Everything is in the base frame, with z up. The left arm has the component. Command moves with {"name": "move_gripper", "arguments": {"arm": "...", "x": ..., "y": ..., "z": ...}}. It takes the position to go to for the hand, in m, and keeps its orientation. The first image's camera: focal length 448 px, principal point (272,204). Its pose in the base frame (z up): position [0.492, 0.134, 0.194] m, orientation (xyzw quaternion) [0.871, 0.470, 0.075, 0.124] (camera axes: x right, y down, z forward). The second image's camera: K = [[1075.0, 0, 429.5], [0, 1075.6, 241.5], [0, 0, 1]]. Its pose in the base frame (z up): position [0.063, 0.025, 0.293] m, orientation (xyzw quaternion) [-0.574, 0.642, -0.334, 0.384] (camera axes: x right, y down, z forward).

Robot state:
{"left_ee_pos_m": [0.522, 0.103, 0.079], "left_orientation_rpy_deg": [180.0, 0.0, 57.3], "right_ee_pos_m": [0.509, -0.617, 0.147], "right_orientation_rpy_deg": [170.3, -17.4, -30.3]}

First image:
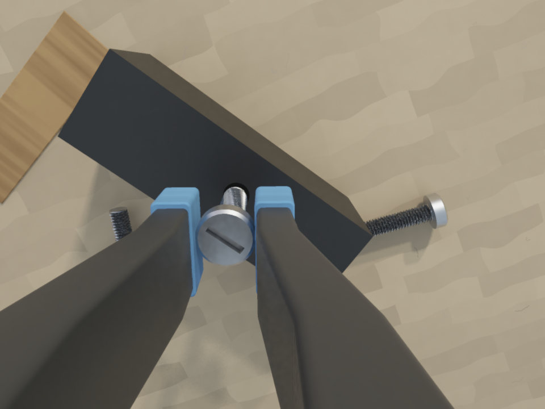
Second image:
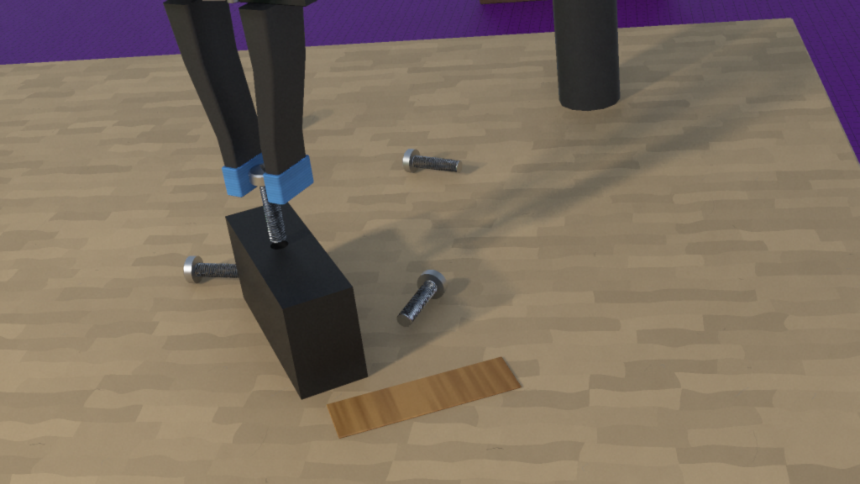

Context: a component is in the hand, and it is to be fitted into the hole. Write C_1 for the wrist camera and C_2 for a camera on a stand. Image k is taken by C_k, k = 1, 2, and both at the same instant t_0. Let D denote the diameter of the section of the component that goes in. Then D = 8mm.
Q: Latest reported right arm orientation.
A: [170.3, -17.4, -30.3]
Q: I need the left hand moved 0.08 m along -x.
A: {"name": "move_gripper", "arguments": {"arm": "left", "x": 0.442, "y": 0.103, "z": 0.079}}
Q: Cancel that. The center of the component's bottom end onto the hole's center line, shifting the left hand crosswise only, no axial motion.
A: {"name": "move_gripper", "arguments": {"arm": "left", "x": 0.522, "y": 0.103, "z": 0.079}}
